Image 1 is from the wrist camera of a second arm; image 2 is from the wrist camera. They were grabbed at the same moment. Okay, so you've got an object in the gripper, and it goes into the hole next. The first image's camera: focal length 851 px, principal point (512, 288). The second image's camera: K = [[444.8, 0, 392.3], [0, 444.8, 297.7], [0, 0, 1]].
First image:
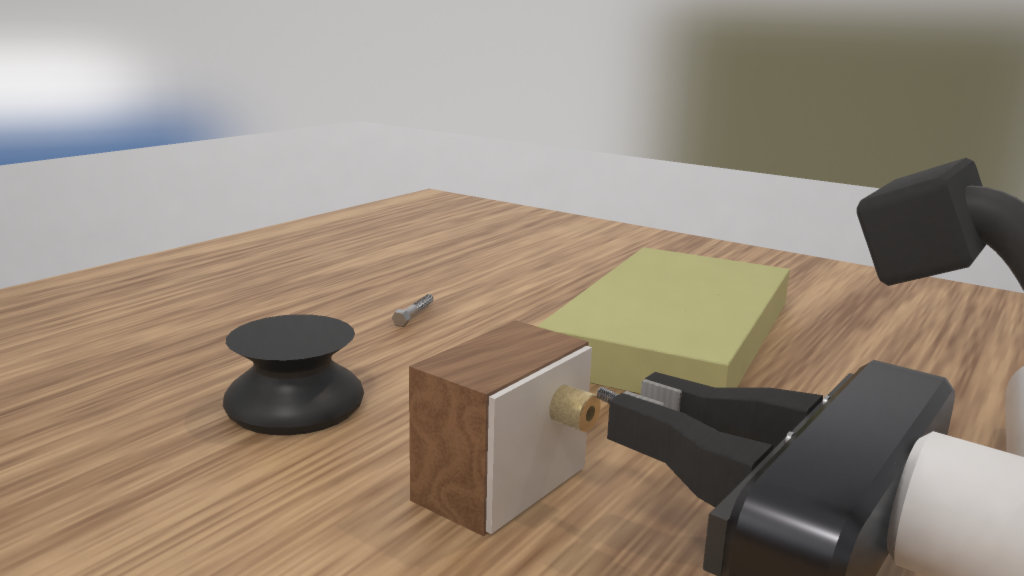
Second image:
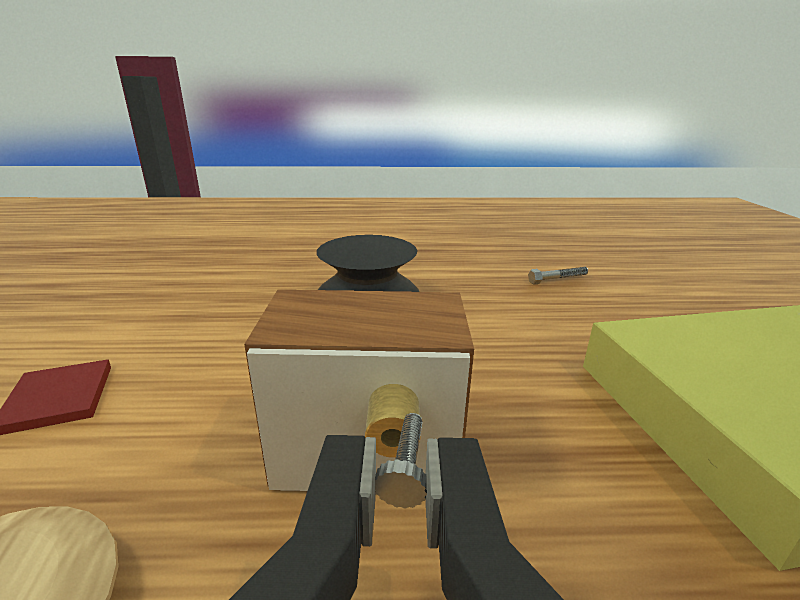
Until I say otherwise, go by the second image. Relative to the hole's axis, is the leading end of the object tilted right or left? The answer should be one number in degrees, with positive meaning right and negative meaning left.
9.1
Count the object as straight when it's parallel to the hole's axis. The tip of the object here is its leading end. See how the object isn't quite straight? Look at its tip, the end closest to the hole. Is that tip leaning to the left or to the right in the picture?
Right
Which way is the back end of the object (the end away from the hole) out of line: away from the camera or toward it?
Away from the camera
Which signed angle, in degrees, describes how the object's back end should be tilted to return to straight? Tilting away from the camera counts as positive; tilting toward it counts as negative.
-3.4°
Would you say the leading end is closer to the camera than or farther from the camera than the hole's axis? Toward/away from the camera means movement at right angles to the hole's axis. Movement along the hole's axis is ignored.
closer
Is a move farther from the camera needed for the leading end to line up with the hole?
yes
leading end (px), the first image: (600, 392)
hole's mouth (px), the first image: (590, 413)
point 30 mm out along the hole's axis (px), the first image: (660, 438)
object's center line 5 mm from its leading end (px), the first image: (610, 397)
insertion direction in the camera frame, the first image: [-0.79, -0.21, 0.57]
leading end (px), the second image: (413, 419)
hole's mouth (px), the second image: (392, 438)
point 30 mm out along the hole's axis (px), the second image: (388, 541)
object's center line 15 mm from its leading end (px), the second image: (404, 465)
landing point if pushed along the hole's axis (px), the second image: (413, 418)
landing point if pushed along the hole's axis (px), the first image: (599, 392)
